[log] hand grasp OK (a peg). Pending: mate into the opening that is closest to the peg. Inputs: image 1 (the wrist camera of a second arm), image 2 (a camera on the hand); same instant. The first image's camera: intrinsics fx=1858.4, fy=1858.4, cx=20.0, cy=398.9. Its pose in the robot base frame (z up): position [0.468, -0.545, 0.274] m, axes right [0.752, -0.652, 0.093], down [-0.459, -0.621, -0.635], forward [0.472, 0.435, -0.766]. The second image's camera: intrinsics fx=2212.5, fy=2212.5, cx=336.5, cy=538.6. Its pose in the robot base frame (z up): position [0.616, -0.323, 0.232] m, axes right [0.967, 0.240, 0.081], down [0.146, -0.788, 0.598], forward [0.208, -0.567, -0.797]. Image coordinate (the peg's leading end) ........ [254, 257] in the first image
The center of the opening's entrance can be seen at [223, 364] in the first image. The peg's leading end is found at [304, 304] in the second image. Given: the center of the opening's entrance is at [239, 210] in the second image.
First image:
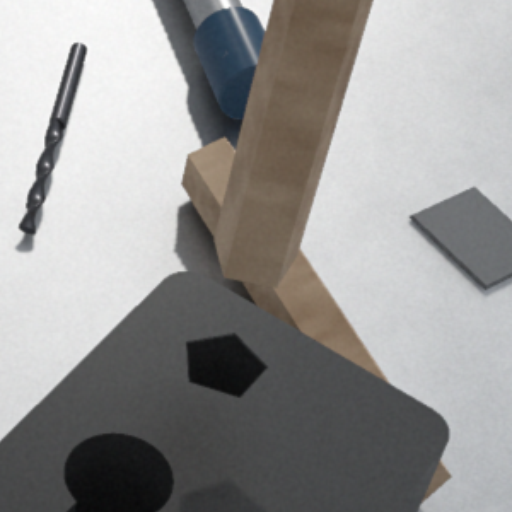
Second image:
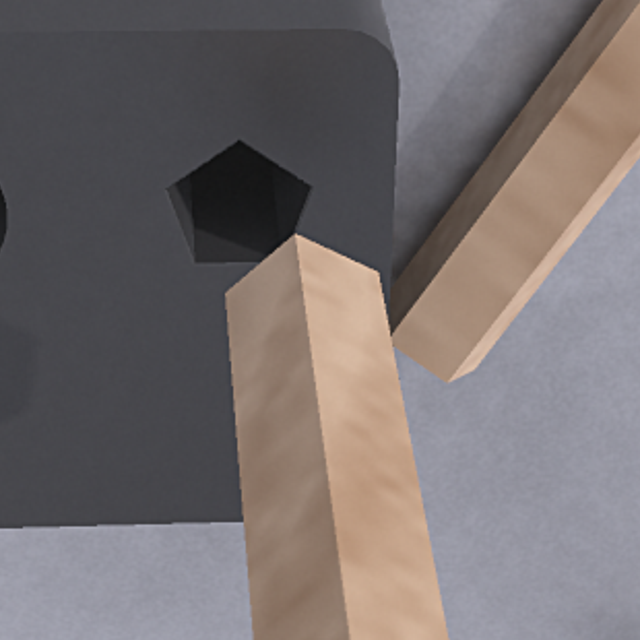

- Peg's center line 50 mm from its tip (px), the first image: [319, 16]
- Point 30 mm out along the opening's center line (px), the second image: [254, 372]
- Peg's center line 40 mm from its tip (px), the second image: [340, 570]
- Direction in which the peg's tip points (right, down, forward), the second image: [-0.08, -0.60, 0.80]
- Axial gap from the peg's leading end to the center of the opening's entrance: 21 mm
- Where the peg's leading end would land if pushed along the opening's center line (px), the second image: [289, 193]
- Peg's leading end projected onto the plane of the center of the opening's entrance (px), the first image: [230, 342]
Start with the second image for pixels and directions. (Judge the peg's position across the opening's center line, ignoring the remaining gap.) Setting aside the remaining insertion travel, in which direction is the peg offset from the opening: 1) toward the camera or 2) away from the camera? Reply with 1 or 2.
1
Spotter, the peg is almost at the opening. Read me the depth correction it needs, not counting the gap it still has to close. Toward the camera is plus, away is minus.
-1 mm
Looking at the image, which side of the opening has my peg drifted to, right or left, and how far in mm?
Right, 5 mm
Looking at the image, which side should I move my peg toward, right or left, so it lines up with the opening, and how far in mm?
Left, 5 mm
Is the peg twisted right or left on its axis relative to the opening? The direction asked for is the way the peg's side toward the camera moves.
Left
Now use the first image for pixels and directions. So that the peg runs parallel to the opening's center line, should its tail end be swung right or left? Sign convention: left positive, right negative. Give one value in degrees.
0.0
